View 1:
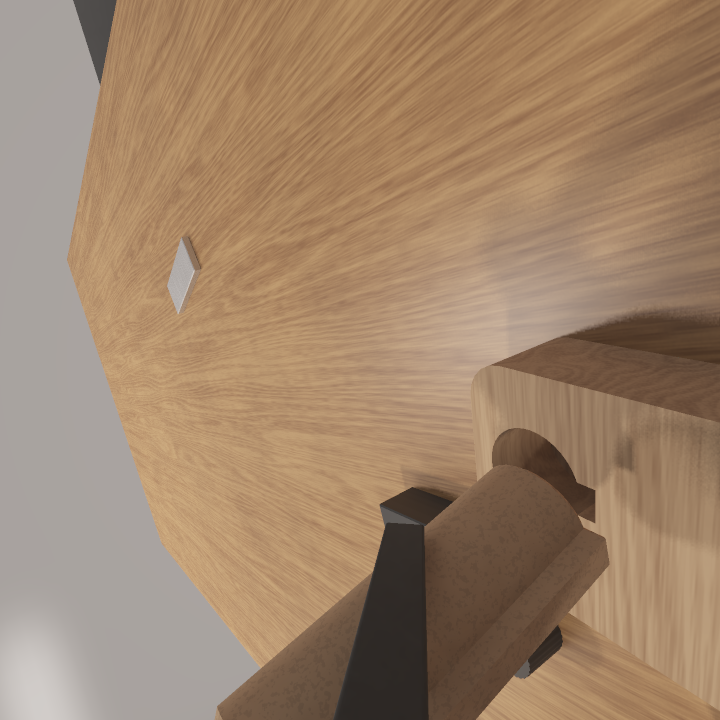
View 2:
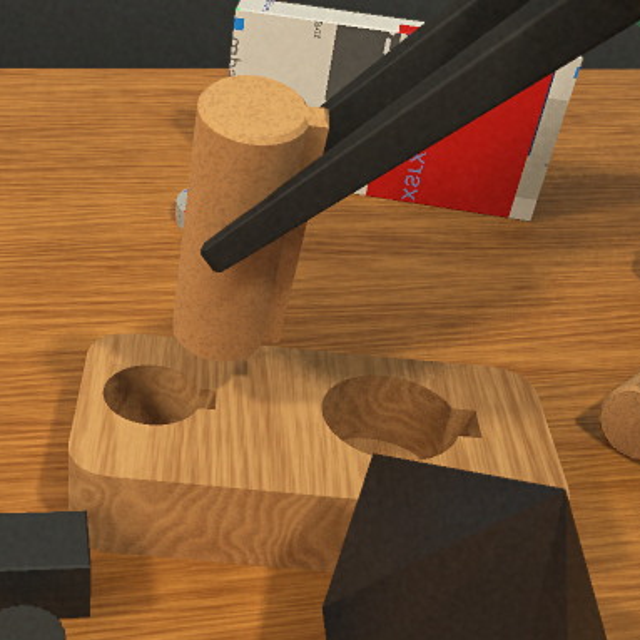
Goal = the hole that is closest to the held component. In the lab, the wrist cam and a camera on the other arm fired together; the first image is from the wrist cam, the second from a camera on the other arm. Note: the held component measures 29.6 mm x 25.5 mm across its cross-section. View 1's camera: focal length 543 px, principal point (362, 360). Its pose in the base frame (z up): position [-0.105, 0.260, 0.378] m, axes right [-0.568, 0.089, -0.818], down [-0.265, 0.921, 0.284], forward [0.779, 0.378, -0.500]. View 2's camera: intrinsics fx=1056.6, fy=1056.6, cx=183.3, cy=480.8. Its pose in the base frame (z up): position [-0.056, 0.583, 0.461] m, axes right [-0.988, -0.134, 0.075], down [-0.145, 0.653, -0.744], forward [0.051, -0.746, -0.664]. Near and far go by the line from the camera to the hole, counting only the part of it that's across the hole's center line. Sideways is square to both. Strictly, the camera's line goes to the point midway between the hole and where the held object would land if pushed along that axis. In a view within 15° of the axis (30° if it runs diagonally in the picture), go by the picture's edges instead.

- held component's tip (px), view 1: (536, 512)
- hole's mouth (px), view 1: (532, 478)
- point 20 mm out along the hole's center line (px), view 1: (477, 511)
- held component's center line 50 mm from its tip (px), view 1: (358, 686)
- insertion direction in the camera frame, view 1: [0.82, -0.28, 0.50]
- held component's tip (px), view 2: (218, 330)
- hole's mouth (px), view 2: (152, 394)
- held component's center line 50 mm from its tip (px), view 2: (242, 182)
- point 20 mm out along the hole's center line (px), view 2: (156, 334)
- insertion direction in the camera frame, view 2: [-0.08, 0.74, 0.66]
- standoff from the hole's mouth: 18.5 mm
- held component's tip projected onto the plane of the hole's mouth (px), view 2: (211, 384)
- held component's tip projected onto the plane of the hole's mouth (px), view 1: (589, 478)
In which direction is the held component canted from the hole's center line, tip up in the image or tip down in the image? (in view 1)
up
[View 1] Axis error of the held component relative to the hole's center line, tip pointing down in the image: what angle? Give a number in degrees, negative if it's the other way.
-9
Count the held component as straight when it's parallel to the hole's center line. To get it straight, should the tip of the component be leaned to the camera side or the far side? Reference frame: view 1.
Lean it 7° to the far side.
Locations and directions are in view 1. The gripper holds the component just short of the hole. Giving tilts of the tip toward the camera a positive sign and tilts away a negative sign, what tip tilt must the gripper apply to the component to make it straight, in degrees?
-7°
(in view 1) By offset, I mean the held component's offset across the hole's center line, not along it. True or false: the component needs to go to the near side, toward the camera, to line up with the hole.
False
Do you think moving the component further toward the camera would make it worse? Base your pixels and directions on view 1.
Yes
